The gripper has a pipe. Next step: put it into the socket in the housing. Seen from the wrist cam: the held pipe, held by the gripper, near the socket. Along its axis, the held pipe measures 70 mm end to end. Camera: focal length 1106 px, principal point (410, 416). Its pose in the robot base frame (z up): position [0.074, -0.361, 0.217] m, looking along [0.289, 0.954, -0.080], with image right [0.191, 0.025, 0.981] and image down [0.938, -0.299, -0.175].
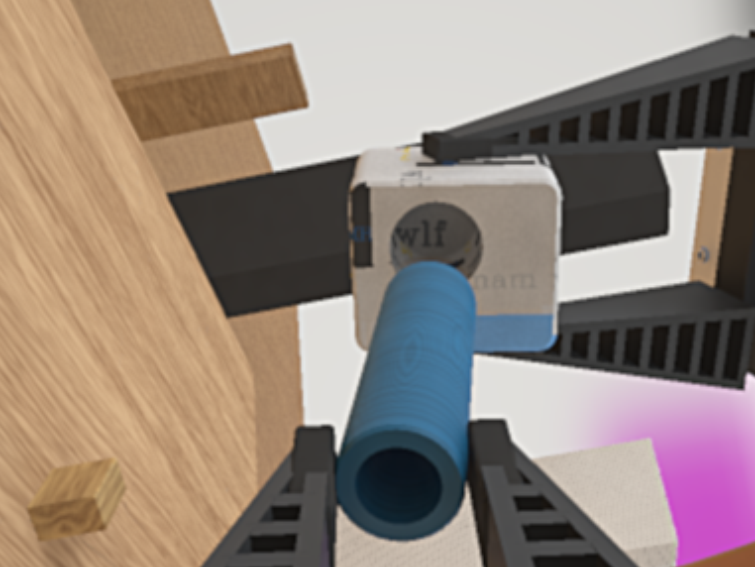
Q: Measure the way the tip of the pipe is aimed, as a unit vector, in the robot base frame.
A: [-0.13, 0.99, 0.07]
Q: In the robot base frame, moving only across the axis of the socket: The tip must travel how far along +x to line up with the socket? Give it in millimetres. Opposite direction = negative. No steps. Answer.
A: 4
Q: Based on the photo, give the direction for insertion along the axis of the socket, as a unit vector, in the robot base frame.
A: [-0.14, 0.99, 0.02]
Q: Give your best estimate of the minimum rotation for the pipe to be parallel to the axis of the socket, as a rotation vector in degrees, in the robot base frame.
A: [-3, 0, 1]
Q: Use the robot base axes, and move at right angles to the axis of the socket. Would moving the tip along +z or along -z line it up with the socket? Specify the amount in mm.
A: +z, 1 mm
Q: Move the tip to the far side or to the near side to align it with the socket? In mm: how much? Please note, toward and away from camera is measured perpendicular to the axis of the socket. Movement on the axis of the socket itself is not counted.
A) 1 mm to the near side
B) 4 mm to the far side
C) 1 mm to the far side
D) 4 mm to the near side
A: B
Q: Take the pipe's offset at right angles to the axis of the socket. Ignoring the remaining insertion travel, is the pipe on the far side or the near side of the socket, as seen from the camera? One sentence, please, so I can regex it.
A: It is on the near side.
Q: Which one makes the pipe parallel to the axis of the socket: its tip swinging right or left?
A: left
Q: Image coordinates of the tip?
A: (429, 306)
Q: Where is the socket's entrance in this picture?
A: (436, 247)
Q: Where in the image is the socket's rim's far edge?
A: (436, 292)
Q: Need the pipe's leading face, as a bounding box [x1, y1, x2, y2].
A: [382, 261, 476, 350]
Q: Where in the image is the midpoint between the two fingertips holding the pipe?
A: (401, 455)
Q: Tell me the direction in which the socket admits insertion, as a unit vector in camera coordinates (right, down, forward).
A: [0.01, -0.43, 0.90]
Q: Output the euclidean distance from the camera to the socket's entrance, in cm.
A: 26.2 cm
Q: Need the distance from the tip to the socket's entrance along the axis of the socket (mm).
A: 52 mm
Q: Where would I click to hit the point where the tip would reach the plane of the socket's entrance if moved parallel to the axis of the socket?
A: (429, 230)
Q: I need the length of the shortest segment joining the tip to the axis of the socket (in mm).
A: 5 mm
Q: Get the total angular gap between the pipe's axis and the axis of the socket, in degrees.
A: 3°
